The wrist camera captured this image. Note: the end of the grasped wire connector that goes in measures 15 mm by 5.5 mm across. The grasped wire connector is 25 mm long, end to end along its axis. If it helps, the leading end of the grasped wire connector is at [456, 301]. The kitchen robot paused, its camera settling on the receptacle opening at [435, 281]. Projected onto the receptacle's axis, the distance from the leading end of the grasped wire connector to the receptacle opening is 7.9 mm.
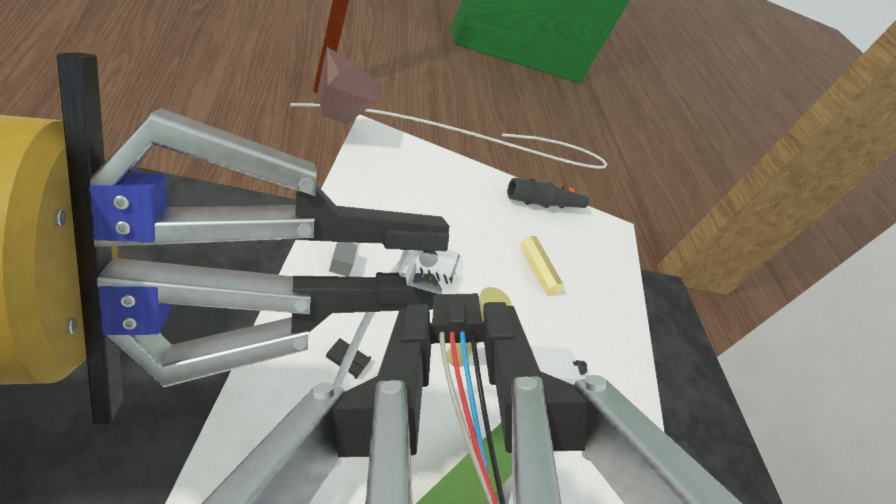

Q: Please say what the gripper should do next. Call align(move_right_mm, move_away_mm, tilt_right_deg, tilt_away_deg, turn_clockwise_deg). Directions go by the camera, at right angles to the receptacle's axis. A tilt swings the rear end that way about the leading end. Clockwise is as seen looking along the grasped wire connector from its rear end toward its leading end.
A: align(-4.6, -5.9, 7, 3, 22)
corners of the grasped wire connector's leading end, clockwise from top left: [433, 294], [478, 292], [478, 307], [434, 309]
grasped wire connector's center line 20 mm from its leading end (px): [457, 326]
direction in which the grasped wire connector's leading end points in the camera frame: [0.00, -0.30, 0.95]
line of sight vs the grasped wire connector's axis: 23°
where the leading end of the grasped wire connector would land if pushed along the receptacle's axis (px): [453, 291]
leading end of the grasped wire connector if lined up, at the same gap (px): [438, 290]
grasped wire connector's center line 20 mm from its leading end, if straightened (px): [466, 327]
